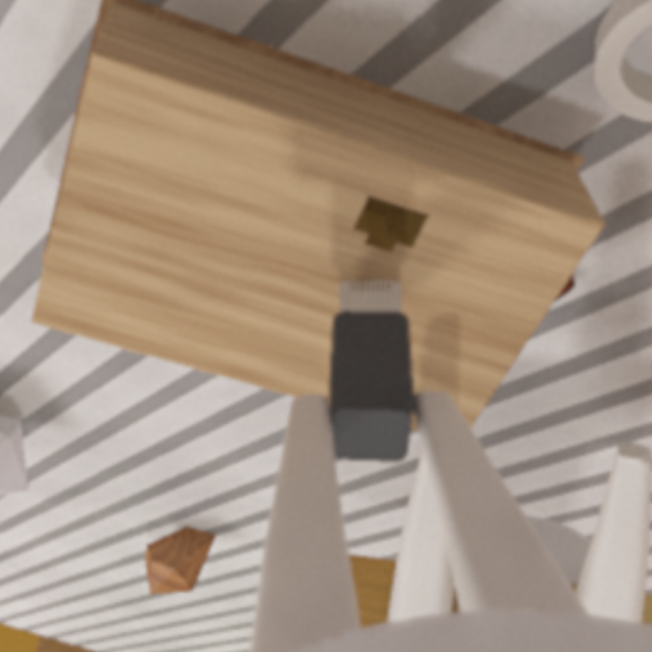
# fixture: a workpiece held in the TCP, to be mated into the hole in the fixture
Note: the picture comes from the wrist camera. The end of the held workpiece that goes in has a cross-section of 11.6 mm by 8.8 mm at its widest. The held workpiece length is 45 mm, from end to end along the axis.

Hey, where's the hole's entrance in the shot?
(390, 222)
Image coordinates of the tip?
(369, 295)
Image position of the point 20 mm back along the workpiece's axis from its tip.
(369, 351)
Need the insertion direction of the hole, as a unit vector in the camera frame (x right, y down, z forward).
[0.04, -0.67, 0.74]
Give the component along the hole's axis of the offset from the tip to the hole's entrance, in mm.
2.3
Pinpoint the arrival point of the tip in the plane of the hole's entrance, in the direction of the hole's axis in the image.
(368, 289)
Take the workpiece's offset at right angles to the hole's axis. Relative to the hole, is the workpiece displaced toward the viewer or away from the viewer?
Away from the viewer
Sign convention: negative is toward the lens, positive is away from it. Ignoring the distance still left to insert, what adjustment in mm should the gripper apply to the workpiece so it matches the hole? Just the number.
-13.6
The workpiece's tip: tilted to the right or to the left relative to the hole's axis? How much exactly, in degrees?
4° right
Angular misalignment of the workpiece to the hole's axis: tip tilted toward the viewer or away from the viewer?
Away
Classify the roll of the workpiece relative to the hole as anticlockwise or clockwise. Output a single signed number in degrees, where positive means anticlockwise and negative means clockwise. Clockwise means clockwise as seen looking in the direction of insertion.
21
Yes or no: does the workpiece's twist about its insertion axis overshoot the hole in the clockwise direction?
No
